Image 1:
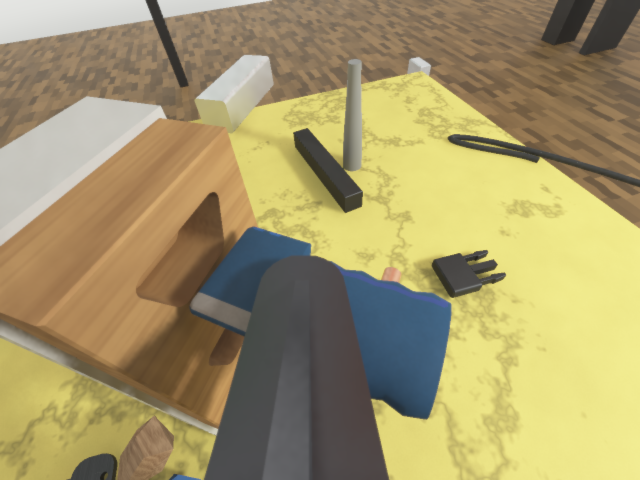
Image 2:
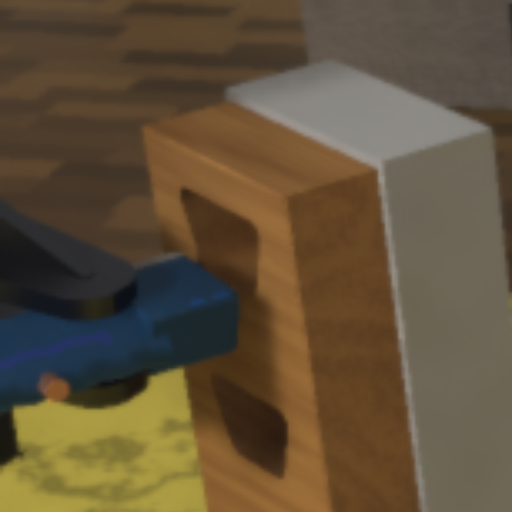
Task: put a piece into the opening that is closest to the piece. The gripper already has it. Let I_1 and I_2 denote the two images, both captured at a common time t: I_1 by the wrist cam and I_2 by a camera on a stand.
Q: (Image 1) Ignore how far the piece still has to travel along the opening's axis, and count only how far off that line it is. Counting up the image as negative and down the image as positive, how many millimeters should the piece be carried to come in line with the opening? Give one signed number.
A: -3 mm
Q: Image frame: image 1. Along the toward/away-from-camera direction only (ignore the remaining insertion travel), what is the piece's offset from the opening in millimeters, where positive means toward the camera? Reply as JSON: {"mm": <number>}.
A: {"mm": -11}
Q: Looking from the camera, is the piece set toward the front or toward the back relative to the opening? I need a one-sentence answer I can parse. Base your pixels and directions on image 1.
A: It is set toward the back.
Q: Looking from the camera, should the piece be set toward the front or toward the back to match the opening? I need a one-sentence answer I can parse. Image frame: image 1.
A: It should be set toward the front.
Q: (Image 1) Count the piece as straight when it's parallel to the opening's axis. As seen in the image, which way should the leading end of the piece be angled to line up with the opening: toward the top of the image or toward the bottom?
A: bottom
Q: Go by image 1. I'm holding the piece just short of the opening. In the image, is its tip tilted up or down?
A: Up
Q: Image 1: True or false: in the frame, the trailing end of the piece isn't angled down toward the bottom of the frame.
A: False
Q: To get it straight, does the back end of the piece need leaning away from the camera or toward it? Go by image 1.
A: Away from the camera
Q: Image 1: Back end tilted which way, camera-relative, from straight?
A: Toward the camera.
